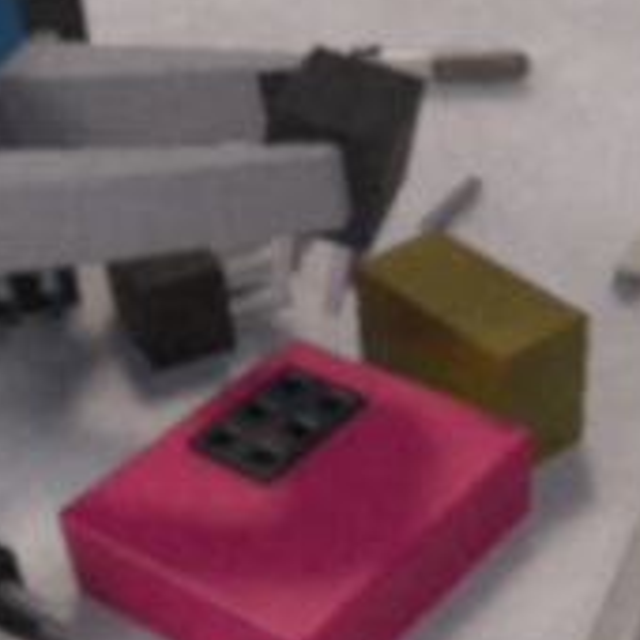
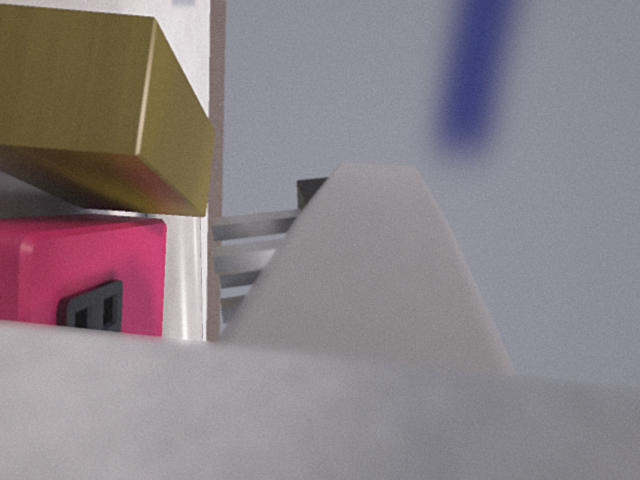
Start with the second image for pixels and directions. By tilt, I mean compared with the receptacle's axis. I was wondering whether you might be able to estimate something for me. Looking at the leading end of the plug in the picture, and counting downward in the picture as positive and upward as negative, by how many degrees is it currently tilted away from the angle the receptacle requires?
+13°
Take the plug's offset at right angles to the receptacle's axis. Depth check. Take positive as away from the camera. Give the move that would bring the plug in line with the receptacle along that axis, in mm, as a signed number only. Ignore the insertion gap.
+6.5
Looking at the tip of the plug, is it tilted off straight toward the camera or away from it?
Toward
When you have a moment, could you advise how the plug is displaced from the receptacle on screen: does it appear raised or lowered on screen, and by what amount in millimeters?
Raised, 18.2 mm
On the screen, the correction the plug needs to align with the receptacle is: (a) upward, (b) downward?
(b) downward
